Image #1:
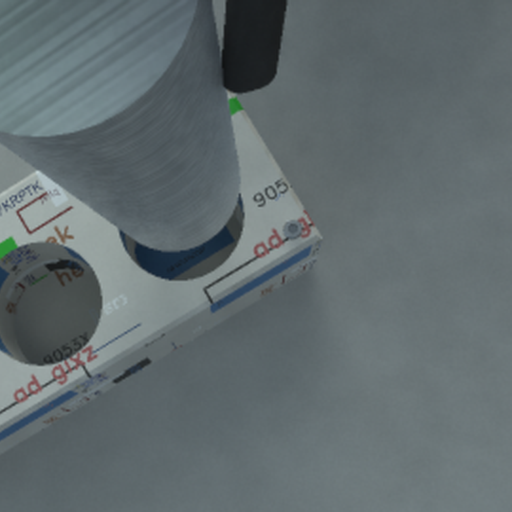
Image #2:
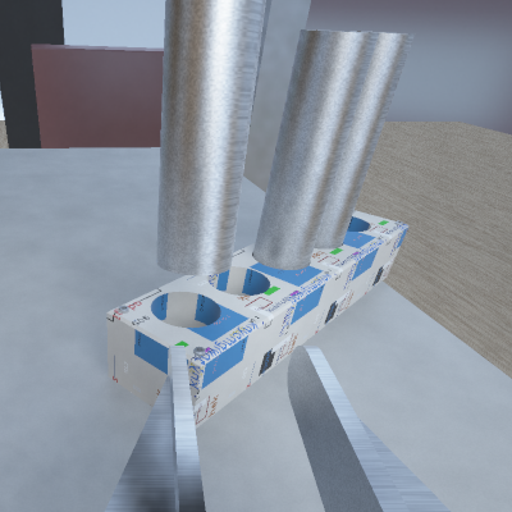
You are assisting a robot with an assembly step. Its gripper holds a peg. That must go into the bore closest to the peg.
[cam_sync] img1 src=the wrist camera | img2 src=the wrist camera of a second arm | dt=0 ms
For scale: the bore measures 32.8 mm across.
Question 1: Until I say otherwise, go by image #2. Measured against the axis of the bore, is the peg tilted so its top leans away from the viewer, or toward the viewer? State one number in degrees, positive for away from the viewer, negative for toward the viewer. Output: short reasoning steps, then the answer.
If it were straight, the peg would be seen about 66° from end-on
It's seen about 73° from end-on
Its top leans 73 - 66 = 7° away from the viewer, so its lower end points toward the viewer
Answer: 7

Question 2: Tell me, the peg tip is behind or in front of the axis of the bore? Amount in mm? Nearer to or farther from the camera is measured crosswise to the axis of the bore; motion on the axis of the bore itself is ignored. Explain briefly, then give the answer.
Image #2: lower end at [193, 263], bore at [185, 308]
Image #1: lower end at [172, 183], bore at [180, 217]
Let g be the gap along the axis, d the offset away from image #2's camera, and s the offset to the right in image #2
s ≈ 1.1 mm
In image #2 it looks 19.4 mm out along the axis: 0.87 g + 0.5 d = 19.4
In image #1 it looks 8.2 mm out along the axis: 0.25 g - 0.75 d + 0.62 s = 8.2
Solving: g = 23.5 mm, d = -2.2 mm
Answer: 2.2 mm in front

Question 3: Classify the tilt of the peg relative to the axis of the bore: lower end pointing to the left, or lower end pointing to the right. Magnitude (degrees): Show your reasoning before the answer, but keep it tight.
Lower end at [193, 263]
50 mm back along its center line: [204, 126]
If it were straight, that would be at [209, 129]
The difference has a component of 5.3 px to the left
At about 2.81 px/mm, that's 5.3 / 2.81 = 1.9 mm
Its top leans asin(1.9 / 50) = 2° that way, so its lower end points to the right
Answer: 2° right
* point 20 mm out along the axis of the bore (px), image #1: [174, 197]
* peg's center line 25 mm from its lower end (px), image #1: [161, 165]
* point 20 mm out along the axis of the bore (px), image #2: [190, 268]
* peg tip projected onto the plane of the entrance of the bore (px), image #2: [187, 311]
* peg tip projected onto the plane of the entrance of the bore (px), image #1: [180, 208]

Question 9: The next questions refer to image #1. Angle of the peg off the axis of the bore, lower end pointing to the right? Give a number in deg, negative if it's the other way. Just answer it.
1

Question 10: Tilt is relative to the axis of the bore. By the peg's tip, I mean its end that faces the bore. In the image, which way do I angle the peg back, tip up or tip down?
Tip down

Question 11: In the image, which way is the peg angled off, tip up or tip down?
Tip up

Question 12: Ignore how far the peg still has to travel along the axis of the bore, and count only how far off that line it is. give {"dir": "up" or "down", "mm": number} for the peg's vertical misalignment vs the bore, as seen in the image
{"dir": "up", "mm": 2.4}

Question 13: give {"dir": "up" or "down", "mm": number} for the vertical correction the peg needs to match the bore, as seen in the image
{"dir": "down", "mm": 2.4}
